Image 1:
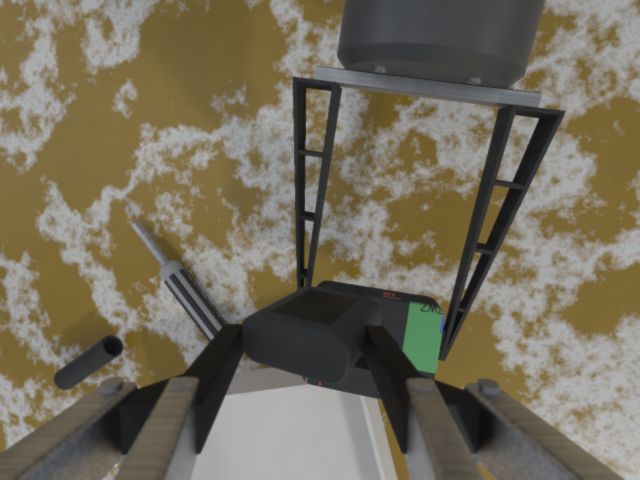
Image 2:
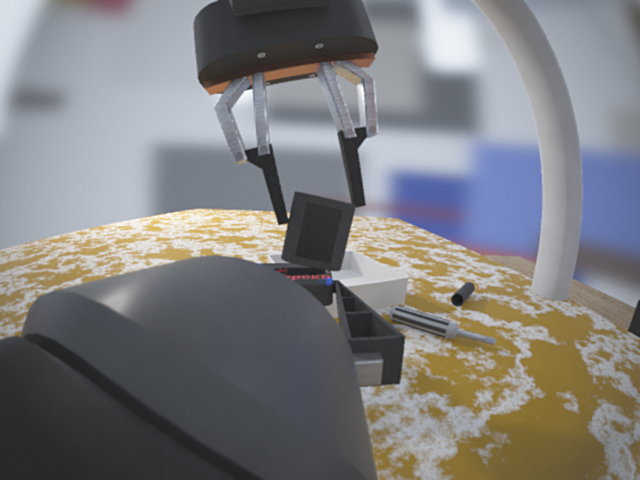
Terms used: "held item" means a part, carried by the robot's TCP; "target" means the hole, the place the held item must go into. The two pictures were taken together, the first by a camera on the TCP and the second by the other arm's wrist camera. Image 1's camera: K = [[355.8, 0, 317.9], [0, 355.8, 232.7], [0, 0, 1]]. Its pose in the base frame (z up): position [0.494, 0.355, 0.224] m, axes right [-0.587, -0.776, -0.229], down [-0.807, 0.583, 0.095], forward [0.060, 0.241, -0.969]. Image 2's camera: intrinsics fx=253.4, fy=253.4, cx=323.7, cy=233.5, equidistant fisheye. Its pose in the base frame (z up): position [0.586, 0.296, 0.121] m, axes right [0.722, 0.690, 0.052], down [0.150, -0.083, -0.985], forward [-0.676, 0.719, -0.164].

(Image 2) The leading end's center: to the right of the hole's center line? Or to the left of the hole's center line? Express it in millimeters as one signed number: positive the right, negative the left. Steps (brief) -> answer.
Leading end at (310, 263), hole at (298, 271)
Gap along the axis ≈ 12.3 mm
Pushed straight in, it lands at (311, 281)
Its miss has a component of 12.5 px to the right
Scale that way ≈ 1.42 px/mm
Offset = 12.5 / 1.42 = 8.8 mm
So: 8.8
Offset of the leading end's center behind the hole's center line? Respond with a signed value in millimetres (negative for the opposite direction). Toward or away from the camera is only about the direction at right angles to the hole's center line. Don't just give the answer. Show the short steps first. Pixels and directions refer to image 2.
Image 2: leading end at (310, 263), hole at (298, 271)
Image 1: leading end at (336, 310), hole at (354, 348)
Let g be the gap along the axis, d the offset away from image 2's camera, and s the offset to the right in image 2
s ≈ 8.8 mm
In image 2 it looks 4.8 mm out along the axis: 0.95 g + 0.32 d - 0.01 s = 4.8
In image 1 it looks -13.9 mm out along the axis: 0.4 g + 0.92 d + 0.07 s = -13.9
Solving: g = 12.3 mm, d = -21.1 mm
So: -21.1
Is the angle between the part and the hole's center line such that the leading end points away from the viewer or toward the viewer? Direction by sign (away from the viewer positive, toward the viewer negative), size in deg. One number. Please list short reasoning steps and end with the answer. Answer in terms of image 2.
If it were straight, the part would be seen about 73° from end-on
It's seen about 75° from end-on
Its tail end leans 75 - 73 = 2° away from the viewer, so its leading end points toward the viewer
So: -2
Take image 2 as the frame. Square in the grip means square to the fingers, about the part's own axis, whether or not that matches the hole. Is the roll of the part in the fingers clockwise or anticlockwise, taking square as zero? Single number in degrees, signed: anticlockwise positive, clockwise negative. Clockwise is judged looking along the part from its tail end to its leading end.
-3
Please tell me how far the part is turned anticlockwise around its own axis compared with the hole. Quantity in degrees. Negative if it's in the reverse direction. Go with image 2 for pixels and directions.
2
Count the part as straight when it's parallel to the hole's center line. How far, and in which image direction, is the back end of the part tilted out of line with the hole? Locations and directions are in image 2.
13° to the right
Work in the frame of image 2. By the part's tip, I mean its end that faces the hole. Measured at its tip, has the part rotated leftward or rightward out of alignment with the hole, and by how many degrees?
Leftward, 13°
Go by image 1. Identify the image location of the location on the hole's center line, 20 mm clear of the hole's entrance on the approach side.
(351, 367)
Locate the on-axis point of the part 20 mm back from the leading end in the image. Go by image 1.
(319, 325)
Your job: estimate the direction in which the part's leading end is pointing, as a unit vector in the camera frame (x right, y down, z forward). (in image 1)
[0.39, -0.09, 0.92]
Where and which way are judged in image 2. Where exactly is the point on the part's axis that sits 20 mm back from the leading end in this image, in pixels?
(317, 234)
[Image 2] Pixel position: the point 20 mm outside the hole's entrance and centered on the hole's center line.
(297, 245)
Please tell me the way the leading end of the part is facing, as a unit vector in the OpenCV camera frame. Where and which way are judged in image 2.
[-0.22, 0.97, 0.14]
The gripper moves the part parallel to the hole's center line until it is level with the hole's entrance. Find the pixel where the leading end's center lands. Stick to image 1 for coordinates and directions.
(340, 302)
